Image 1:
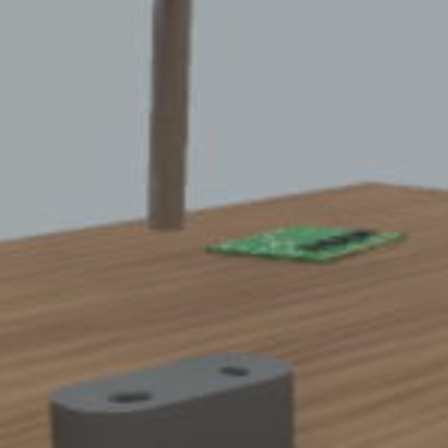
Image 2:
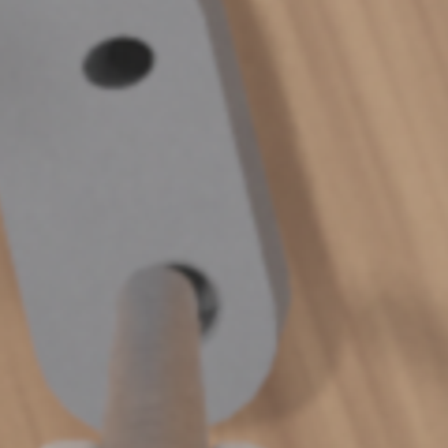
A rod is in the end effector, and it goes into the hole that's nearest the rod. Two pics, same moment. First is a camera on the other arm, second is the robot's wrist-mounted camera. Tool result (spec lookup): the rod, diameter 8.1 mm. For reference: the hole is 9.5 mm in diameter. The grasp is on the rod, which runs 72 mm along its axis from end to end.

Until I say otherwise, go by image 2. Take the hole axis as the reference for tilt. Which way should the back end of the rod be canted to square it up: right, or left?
It should be canted left.
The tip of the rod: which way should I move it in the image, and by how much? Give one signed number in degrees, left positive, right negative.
-9°
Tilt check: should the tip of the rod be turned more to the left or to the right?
right
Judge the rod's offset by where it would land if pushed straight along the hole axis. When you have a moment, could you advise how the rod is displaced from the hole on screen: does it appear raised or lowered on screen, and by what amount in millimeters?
Raised, 9 mm
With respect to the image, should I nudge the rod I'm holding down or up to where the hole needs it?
down
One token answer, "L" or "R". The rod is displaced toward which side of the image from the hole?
R
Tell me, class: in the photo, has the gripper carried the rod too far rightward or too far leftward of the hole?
It has carried it too far rightward.
